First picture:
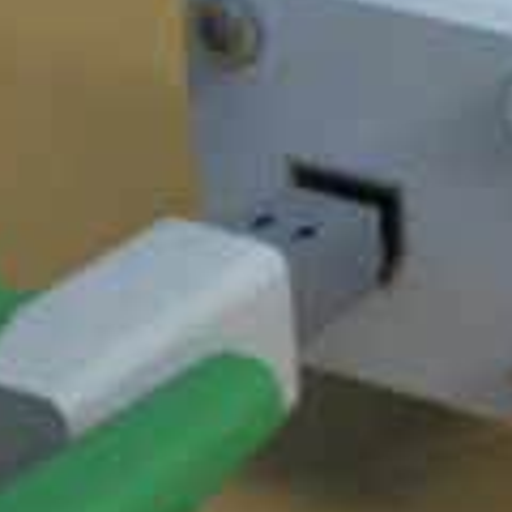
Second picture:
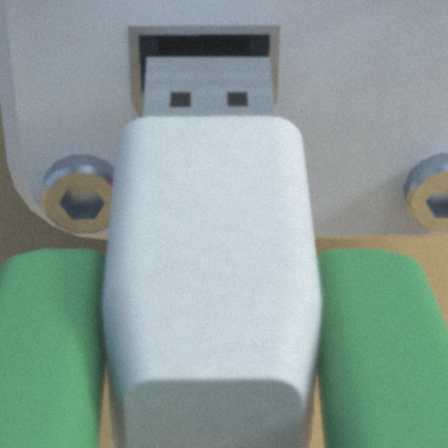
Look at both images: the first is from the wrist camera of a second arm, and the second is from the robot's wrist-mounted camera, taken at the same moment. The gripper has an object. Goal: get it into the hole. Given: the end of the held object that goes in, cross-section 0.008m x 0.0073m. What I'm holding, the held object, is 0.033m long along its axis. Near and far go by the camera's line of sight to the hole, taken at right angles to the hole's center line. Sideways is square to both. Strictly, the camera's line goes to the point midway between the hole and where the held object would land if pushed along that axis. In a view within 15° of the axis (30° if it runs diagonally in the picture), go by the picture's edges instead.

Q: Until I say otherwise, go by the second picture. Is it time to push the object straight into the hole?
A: Yes. It's lined up and straight, so push it straight in.
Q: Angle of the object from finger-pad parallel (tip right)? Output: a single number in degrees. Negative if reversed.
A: 0
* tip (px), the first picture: (336, 241)
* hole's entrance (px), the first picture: (347, 227)
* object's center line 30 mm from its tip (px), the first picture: (51, 436)
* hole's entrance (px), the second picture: (204, 87)
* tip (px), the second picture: (208, 104)
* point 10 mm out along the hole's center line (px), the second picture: (205, 168)
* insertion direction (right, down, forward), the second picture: [-0.01, -0.64, 0.77]
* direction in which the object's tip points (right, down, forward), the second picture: [-0.01, -0.64, 0.77]
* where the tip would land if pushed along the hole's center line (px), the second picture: (208, 90)
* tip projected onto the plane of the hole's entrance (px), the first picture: (350, 230)
